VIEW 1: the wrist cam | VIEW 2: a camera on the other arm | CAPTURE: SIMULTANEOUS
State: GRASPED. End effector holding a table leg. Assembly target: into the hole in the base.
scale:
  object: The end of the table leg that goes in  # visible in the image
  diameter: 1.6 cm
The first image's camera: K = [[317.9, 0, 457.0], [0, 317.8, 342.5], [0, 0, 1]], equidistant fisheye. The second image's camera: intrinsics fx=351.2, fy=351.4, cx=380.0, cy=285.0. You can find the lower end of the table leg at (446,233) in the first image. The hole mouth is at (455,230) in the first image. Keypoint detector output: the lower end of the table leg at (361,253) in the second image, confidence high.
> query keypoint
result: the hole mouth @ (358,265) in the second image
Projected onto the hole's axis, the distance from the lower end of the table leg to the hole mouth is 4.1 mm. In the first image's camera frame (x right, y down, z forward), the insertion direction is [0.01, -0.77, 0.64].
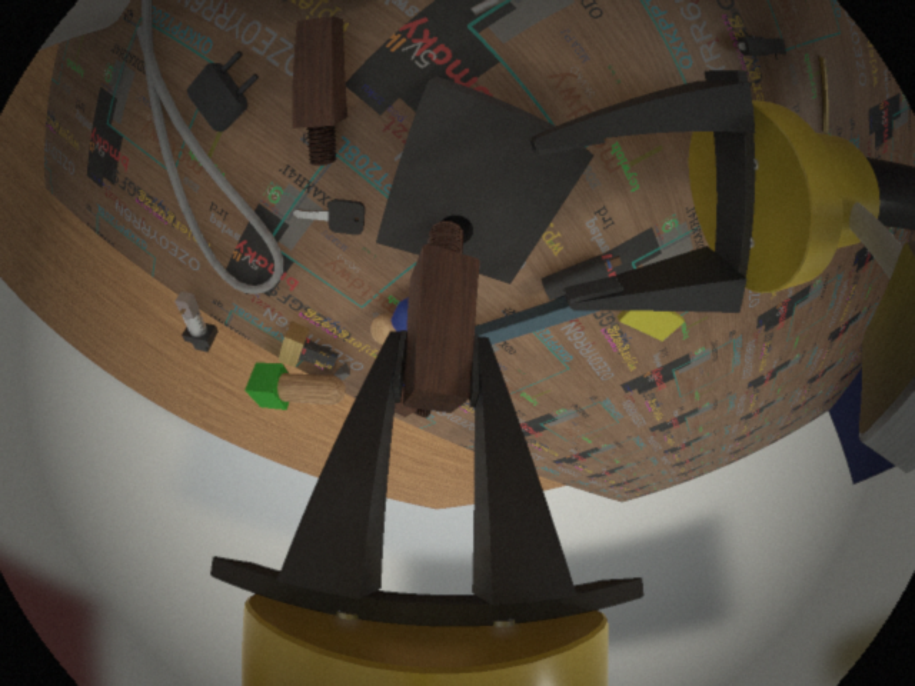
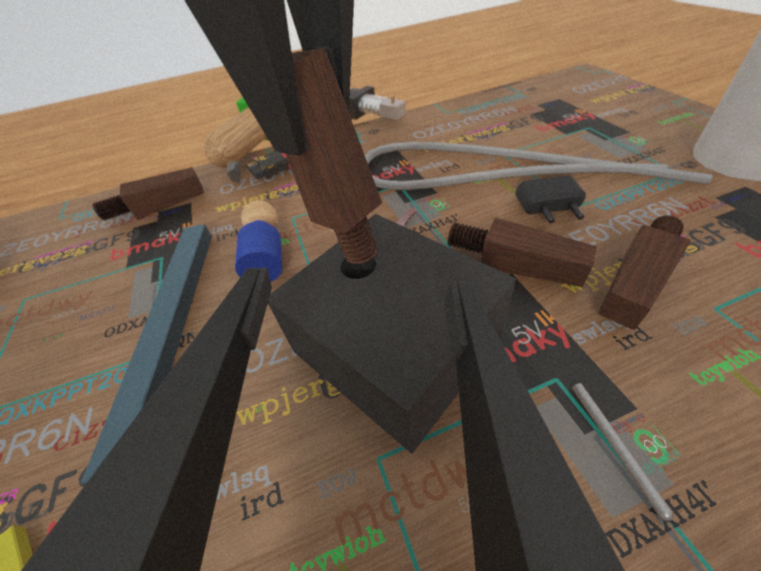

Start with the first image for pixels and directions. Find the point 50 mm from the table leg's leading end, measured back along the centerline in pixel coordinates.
(439,323)
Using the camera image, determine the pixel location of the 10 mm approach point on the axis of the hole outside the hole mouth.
(455,241)
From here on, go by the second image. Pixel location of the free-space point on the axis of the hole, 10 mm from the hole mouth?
(354,249)
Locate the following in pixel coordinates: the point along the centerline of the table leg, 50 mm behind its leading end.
(323,151)
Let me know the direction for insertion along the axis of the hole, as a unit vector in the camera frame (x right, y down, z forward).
[0.10, 0.67, 0.74]
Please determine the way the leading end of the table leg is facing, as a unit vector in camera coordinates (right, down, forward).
[0.25, 0.70, 0.67]
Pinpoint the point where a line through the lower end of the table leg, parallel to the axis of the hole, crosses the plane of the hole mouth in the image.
(362,259)
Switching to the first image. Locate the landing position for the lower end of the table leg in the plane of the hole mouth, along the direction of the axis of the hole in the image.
(446,229)
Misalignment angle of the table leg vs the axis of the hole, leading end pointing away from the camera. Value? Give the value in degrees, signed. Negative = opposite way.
-9.8
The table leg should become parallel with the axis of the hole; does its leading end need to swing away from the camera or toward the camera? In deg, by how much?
away, 9.8°
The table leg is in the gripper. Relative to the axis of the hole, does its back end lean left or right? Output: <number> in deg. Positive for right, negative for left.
-0.4
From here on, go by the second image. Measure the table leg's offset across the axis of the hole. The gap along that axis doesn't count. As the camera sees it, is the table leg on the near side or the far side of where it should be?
the far side
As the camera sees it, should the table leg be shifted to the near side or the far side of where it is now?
the near side
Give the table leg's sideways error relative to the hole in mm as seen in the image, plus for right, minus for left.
+3 mm
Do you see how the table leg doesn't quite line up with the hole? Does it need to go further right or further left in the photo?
It needs to go further left.
